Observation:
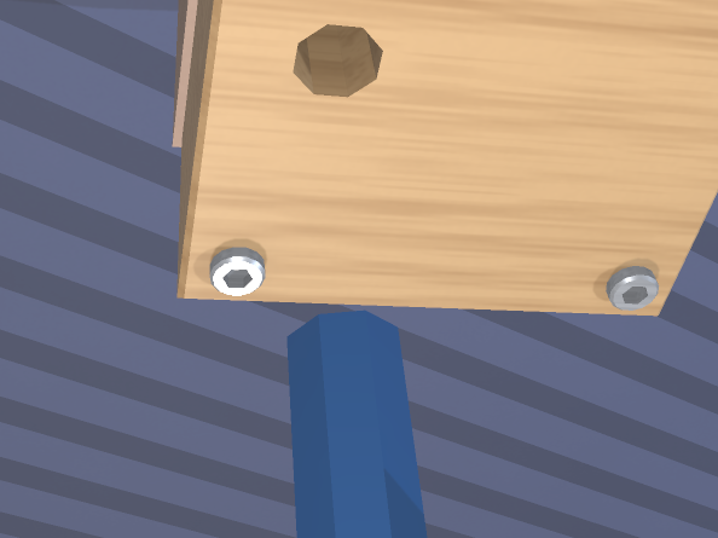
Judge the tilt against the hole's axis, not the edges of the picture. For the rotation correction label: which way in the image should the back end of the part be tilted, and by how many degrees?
Right, 2°
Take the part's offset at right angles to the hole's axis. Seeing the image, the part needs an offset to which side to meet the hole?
The right
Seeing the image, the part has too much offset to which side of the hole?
The left
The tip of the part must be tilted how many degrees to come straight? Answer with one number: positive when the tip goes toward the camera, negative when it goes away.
-5°
